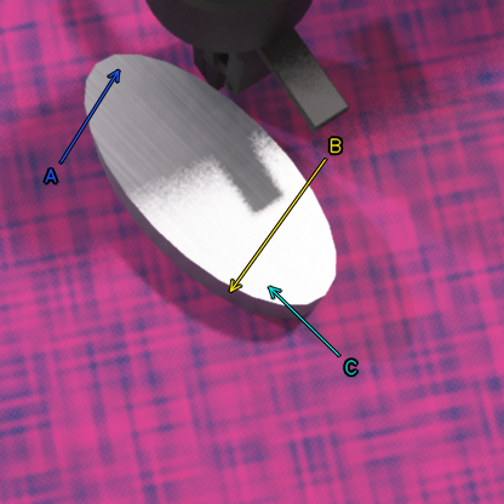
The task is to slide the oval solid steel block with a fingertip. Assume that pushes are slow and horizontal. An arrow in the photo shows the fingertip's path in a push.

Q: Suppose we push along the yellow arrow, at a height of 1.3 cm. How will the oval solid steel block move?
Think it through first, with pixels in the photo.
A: The push goes from [325, 159] to [230, 290].
In the photo, it goes mostly down.
The center of mass is at [208, 190]. Projected to the push's height, it's at [207, 194].
The push's line passes right of the center of mass.
Pushing down, right of the center of mass, turns it clockwise.
Answer: It slides, and turns clockwise by about 45° (seen from above).
